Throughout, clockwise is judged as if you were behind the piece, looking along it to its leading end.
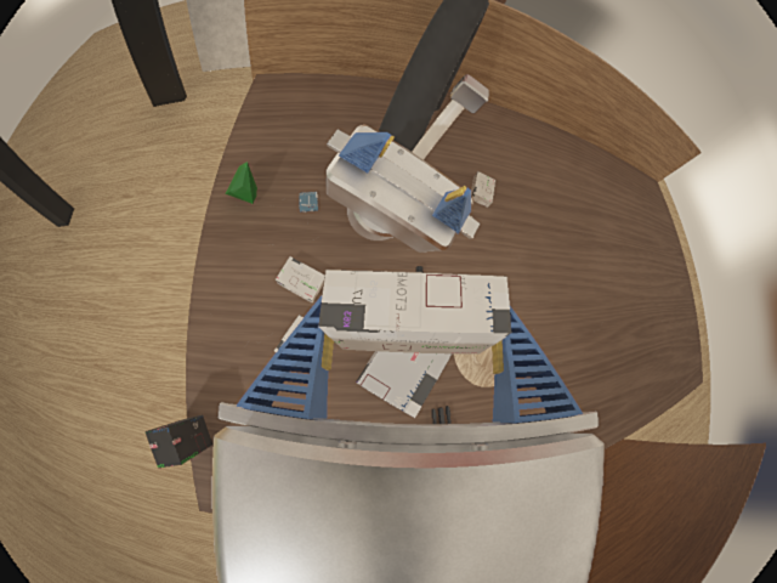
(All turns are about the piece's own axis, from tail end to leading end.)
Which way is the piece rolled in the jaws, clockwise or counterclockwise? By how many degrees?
0 degrees
